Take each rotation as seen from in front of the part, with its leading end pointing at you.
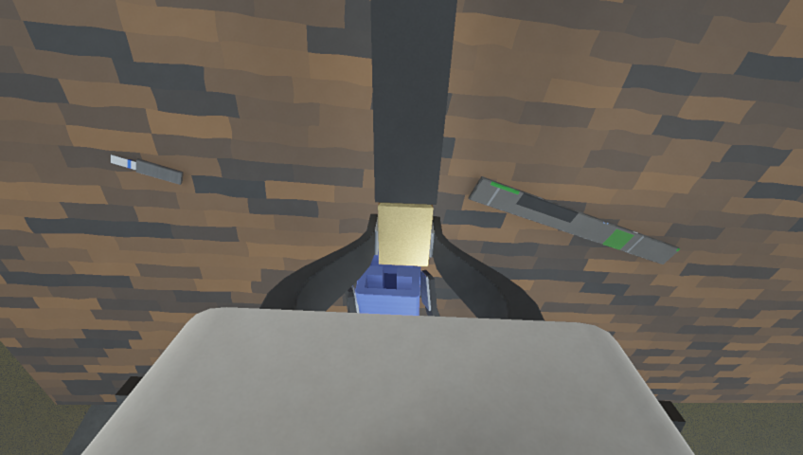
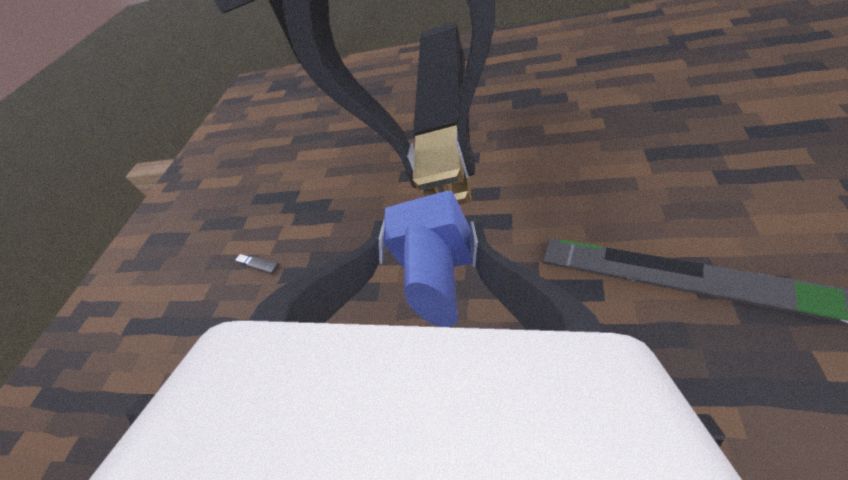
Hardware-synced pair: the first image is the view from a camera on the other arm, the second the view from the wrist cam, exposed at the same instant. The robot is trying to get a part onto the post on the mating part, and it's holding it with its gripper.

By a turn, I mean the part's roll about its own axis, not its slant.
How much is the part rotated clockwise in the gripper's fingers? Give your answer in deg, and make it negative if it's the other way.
21
